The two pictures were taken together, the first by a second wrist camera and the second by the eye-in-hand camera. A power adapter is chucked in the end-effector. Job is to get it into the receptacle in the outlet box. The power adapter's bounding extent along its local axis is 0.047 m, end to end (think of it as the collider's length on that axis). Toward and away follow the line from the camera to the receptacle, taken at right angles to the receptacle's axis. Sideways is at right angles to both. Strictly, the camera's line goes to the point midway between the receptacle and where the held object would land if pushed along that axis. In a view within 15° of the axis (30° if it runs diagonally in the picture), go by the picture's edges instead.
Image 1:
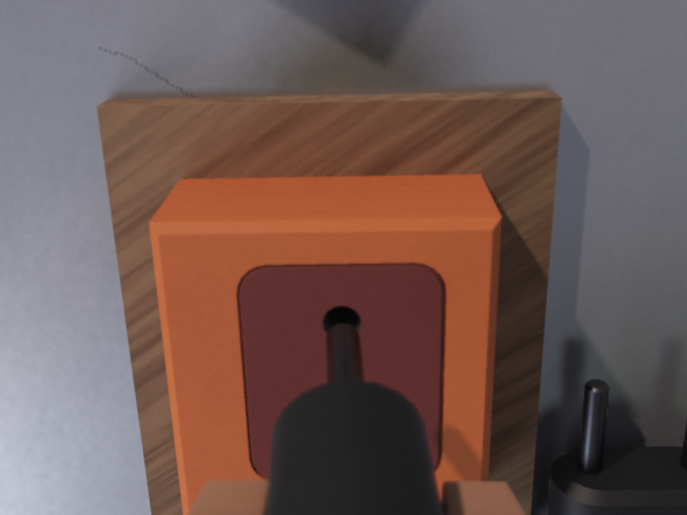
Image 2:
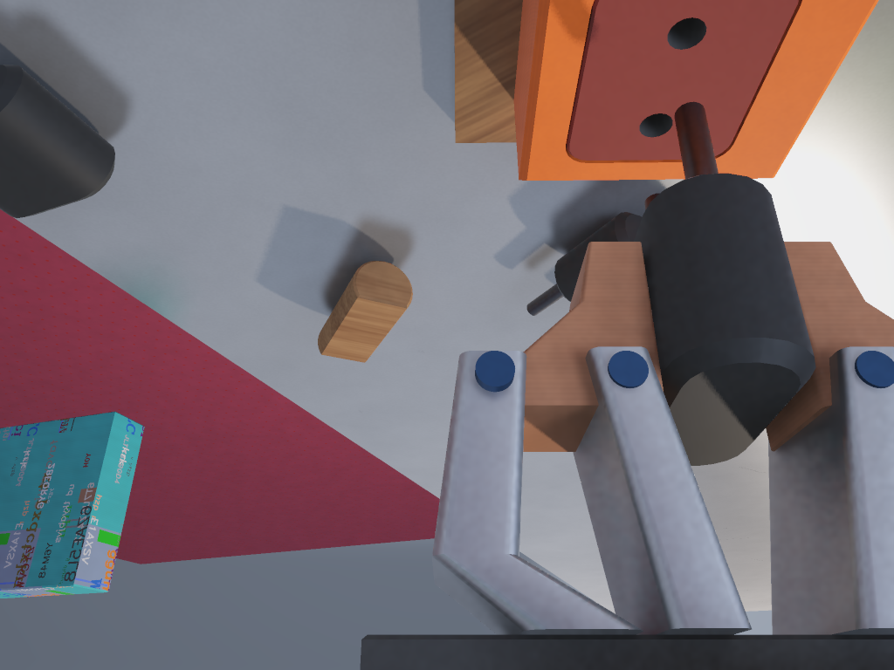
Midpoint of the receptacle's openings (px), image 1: (343, 379)
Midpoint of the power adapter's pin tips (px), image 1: (343, 395)
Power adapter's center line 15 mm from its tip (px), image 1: (347, 470)
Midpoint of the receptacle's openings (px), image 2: (670, 83)
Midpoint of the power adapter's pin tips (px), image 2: (672, 158)
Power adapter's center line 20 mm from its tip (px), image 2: (688, 255)
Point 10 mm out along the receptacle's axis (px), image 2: (679, 128)
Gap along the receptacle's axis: 12 mm
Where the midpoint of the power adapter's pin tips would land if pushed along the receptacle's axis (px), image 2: (661, 104)
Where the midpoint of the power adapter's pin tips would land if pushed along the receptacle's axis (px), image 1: (344, 352)

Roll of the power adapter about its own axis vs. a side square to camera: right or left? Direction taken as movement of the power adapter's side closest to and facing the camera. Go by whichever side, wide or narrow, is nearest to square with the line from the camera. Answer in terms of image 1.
Right

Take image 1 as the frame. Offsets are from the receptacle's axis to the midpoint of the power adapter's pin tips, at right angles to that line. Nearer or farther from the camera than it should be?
nearer

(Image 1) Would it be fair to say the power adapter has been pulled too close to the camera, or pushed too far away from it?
pulled

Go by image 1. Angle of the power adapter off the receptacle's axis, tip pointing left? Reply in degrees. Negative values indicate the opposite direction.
3

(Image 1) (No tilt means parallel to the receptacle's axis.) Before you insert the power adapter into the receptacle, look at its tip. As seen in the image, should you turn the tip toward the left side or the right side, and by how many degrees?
The right side, 3 degrees

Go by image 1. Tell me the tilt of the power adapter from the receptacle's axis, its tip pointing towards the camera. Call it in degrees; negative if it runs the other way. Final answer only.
4

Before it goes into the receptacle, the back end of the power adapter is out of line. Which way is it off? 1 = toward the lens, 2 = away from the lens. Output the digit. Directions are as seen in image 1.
2
